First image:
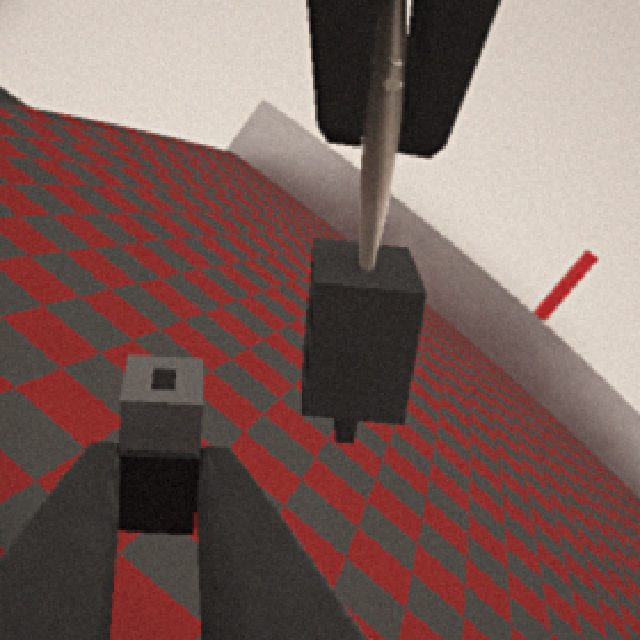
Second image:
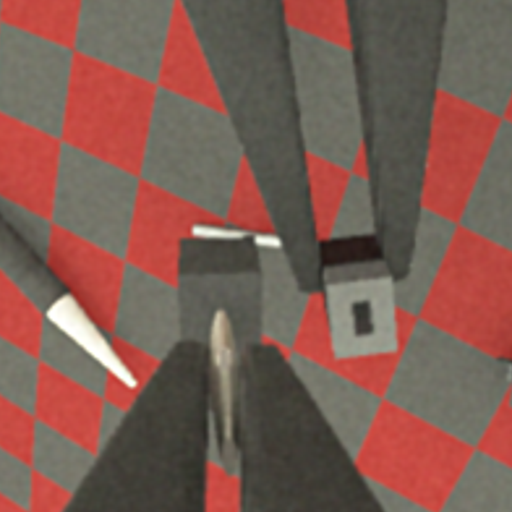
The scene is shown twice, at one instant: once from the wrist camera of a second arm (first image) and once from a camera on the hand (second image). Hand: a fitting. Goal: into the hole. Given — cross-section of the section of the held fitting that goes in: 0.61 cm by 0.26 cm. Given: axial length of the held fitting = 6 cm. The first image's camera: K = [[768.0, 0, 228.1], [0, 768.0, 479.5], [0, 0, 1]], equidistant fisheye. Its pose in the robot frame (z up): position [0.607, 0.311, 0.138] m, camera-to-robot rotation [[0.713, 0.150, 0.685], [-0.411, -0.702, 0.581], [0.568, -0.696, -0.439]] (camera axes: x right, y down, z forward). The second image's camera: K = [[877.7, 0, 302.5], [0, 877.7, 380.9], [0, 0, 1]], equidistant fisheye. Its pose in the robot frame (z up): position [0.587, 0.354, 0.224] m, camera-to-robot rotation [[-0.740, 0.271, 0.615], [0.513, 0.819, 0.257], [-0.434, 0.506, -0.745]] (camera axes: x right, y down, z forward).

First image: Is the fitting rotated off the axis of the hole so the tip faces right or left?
right

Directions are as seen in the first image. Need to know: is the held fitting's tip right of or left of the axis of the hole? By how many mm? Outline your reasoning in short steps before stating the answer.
Tip at x=343, y=432, hole at x=163, y=378
Gap along the axis ≈ 0.3 mm
Pushed straight in, it lands at x=343, y=433
Its miss has a component of 185.0 px right
Scale that way ≈ 7.12 px/mm
Offset = 185.0 / 7.12 = 26.0 mm
So: right, 26.0 mm

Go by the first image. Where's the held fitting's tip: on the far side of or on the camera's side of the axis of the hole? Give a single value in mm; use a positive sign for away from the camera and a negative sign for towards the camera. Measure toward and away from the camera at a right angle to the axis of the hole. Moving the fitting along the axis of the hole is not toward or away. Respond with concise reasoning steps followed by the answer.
The first image: tip at x=343, y=432, hole at x=163, y=378
The second image: tip at x=218, y=269, hole at x=363, y=318
Let g be the gap along the axis, d the offset away from the first image's camera, and s the offset to the right in the first image
s ≈ 26.0 mm
In the first image it looks -6.0 mm out along the axis: 0.89 g + 0.44 d - 0.06 s = -6.0
In the second image it looks -15.6 mm out along the axis: 0.46 g + 0.85 d - 0.25 s = -15.6
Solving: g = 0.4 mm, d = -10.9 mm
So: -10.9
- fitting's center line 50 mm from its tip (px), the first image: x=389, y=48
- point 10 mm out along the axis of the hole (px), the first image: x=166, y=315
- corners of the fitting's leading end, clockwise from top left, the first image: x=333, y=419, x=352, y=421, x=354, y=445, x=334, y=443
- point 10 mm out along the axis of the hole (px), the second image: x=370, y=344
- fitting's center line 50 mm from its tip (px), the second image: x=226, y=414
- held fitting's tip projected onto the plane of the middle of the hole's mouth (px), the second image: x=218, y=269
